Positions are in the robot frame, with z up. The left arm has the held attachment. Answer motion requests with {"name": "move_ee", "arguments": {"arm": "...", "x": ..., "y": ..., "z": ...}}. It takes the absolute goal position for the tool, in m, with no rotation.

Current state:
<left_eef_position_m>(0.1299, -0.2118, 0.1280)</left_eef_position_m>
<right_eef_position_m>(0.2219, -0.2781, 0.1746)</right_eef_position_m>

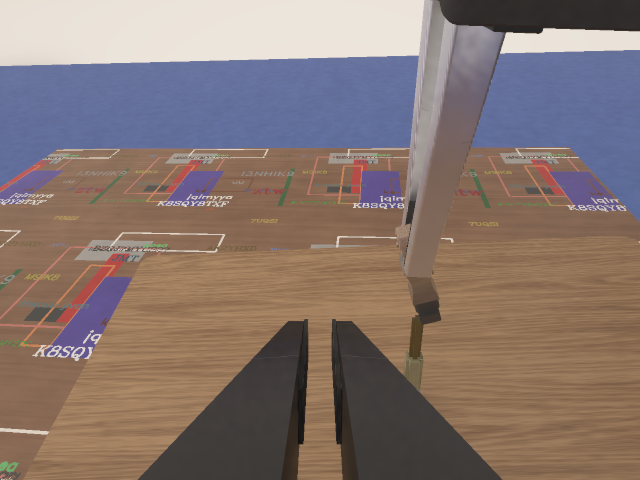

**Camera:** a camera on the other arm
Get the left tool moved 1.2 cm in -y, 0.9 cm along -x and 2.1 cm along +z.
{"name": "move_ee", "arguments": {"arm": "left", "x": 0.1209, "y": -0.2238, "z": 0.1490}}
